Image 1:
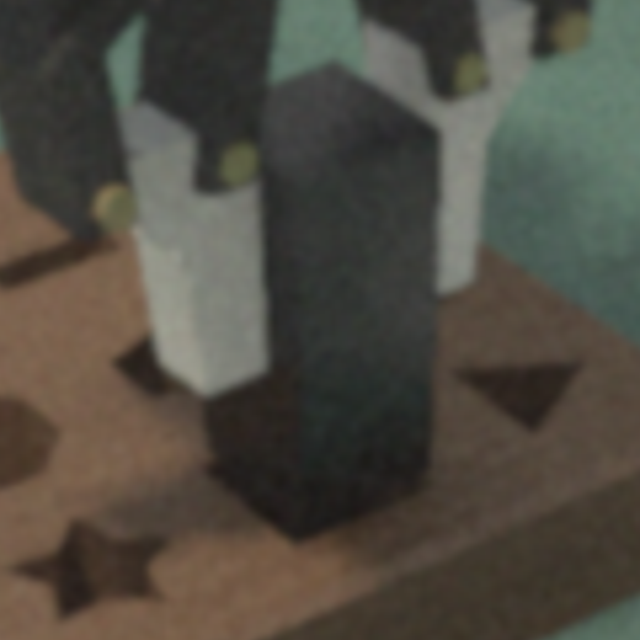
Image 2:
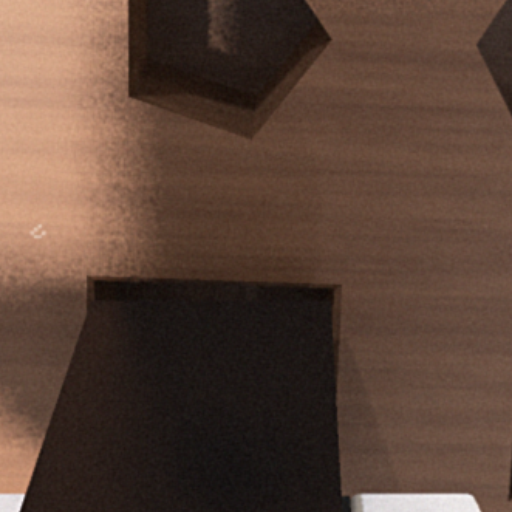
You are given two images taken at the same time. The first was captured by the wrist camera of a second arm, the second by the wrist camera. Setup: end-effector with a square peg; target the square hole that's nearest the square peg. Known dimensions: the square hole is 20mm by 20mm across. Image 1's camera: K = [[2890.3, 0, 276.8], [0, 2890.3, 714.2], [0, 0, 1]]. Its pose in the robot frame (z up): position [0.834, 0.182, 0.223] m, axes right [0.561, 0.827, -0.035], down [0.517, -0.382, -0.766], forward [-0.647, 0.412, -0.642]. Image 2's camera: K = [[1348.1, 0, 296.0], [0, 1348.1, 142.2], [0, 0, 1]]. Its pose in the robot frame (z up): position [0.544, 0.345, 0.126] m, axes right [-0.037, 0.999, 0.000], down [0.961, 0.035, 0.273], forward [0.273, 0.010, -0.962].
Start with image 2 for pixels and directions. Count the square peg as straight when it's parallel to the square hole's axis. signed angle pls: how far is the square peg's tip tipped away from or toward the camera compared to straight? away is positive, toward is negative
-3°

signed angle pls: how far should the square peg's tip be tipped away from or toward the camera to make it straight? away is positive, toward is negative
+3°
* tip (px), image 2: [213, 407]
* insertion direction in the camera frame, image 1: [0.03, 0.77, 0.64]
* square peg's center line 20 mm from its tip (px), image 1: [318, 320]
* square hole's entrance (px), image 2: [211, 396]
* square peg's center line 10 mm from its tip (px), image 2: [205, 472]
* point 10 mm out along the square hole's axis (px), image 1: [314, 405]
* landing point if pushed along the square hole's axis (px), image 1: [318, 473]
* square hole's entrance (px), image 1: [317, 474]
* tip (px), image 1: [317, 459]

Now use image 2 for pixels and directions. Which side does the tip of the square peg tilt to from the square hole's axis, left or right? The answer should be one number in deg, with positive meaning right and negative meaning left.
0
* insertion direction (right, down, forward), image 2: [0.00, -0.27, 0.96]
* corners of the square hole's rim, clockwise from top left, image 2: [93, 282], [334, 290], [324, 504], [94, 497]
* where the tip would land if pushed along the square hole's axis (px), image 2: [214, 395]
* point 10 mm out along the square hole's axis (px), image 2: [204, 454]

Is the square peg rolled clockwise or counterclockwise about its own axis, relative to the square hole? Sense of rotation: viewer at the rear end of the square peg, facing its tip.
counterclockwise

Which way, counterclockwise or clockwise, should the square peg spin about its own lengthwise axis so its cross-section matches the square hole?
clockwise
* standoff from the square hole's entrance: 2.1 mm
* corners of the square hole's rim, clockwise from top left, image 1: [202, 465], [337, 409], [433, 484], [295, 544]

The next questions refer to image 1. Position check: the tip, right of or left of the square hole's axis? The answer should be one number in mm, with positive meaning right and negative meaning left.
+0.2
